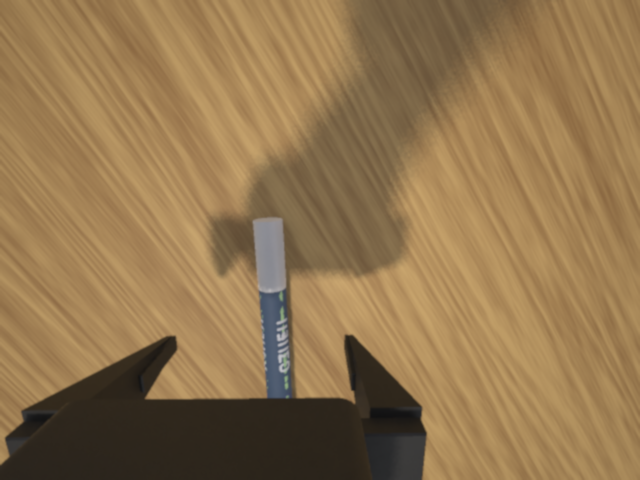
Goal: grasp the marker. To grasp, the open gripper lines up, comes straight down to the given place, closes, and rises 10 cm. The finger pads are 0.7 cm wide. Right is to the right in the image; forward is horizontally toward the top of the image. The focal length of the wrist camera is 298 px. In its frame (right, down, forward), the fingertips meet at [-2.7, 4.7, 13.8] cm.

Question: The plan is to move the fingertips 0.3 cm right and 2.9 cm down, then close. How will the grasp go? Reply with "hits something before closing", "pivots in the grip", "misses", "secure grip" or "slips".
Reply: misses

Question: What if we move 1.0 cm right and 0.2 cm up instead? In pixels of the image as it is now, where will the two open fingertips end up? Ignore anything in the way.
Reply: [197, 344] and [366, 343]
